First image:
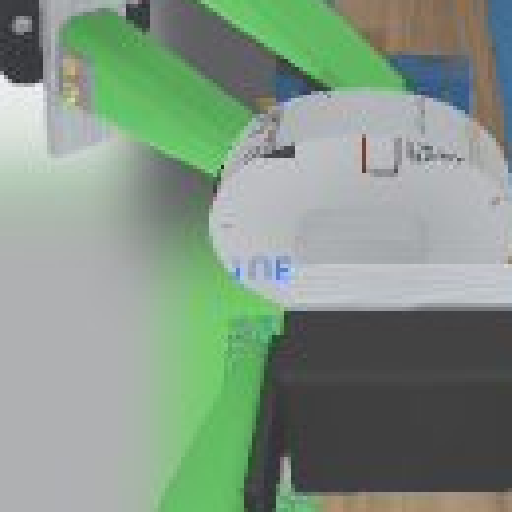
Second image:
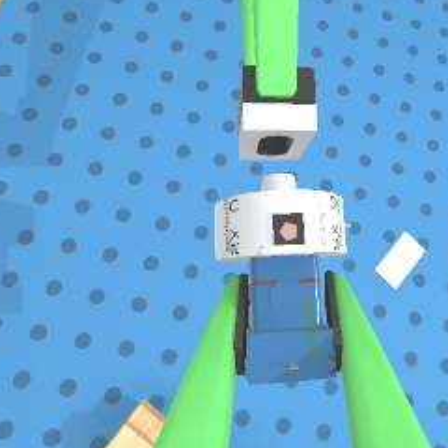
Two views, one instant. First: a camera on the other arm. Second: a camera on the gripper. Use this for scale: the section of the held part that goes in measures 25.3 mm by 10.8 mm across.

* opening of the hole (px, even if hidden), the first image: (415, 322)
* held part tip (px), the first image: (361, 261)
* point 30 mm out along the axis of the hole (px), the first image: (414, 213)
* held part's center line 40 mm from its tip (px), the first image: (370, 143)
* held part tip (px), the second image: (277, 181)
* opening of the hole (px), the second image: (274, 146)
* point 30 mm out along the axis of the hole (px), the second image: (276, 226)
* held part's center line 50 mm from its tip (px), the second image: (283, 333)
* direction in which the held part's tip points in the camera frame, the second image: [-0.05, -0.97, 0.25]
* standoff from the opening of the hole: 15 mm
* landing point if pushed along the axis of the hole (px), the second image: (276, 138)
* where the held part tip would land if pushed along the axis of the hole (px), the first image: (357, 321)

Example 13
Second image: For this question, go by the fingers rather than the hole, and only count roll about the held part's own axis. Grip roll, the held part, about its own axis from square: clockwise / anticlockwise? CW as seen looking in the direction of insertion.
clockwise

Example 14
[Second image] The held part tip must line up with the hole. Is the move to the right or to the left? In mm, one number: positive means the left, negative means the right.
1

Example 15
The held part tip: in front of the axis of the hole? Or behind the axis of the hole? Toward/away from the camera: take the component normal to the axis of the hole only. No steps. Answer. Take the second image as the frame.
in front

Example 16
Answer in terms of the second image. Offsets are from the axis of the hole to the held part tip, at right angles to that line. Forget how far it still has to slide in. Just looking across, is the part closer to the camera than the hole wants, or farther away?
closer

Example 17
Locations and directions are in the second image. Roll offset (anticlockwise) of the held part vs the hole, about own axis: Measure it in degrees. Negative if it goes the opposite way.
2

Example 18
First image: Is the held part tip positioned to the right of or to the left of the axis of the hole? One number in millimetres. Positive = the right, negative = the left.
-10
